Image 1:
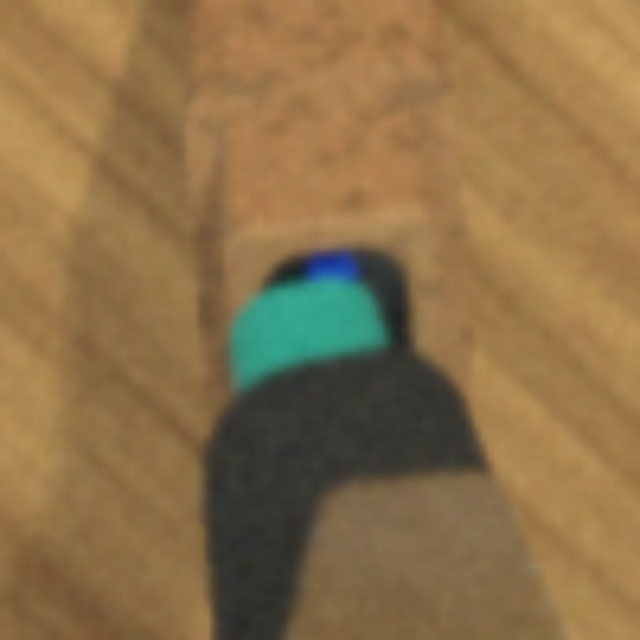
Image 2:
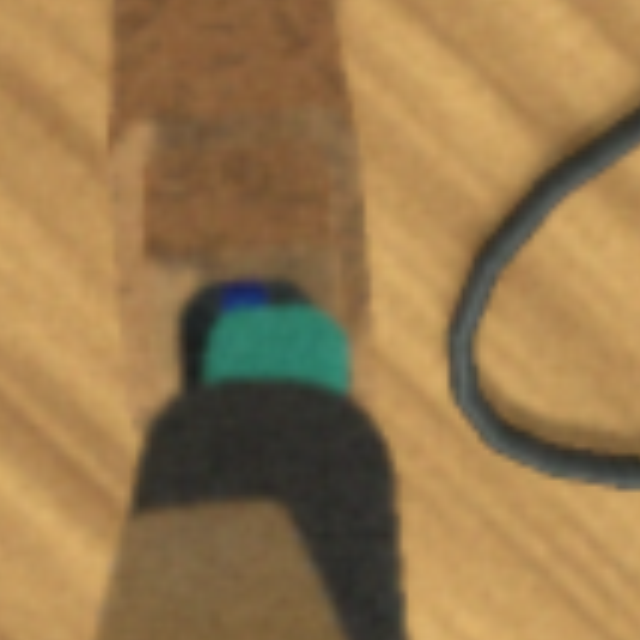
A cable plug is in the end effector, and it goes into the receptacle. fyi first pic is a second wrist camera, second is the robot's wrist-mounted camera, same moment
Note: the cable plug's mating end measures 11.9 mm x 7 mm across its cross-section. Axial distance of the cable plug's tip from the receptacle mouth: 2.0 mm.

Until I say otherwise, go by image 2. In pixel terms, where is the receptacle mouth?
(252, 395)
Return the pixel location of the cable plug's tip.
(285, 419)
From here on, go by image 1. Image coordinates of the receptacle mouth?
(340, 373)
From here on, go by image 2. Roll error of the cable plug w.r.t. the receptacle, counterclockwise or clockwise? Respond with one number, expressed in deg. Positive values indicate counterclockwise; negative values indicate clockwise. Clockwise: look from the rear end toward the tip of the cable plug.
0
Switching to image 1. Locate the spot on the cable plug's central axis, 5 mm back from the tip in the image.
(327, 478)
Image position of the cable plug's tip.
(309, 405)
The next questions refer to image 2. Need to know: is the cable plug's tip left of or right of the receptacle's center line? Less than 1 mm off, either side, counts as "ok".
Right
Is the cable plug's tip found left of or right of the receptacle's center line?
Right
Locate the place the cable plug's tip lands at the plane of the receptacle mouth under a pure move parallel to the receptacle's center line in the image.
(282, 393)
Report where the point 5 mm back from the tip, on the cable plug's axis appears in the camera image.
(278, 490)
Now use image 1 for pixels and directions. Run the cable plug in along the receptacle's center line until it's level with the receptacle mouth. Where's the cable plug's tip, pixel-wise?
(307, 377)
